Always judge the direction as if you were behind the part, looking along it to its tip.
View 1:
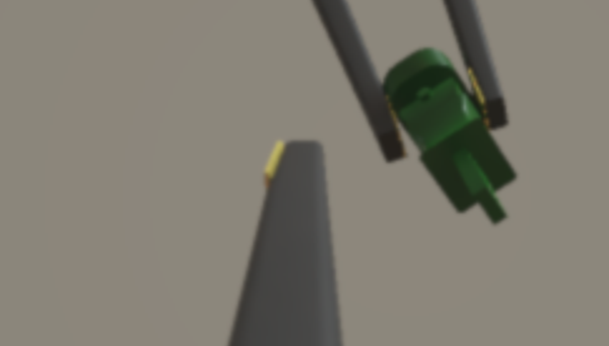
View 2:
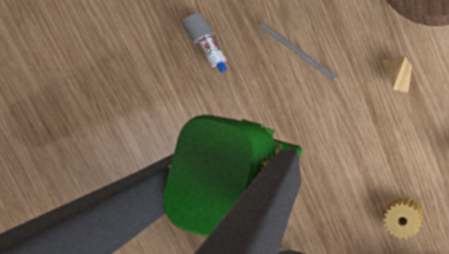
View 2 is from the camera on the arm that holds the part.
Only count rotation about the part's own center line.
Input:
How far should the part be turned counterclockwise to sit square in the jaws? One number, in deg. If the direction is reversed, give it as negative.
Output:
17
